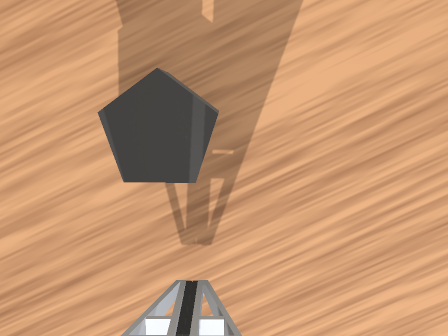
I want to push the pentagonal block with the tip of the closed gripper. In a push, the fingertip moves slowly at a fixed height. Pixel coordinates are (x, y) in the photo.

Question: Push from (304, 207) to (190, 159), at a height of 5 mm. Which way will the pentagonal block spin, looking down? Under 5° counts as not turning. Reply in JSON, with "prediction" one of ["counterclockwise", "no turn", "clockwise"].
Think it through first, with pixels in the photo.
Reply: In the photo, it goes mostly left.
The center of mass is at (164, 129).
The push's line passes below the center of mass.
Pushing left, below the center of mass, turns it clockwise.
Answer: {"prediction": "clockwise"}
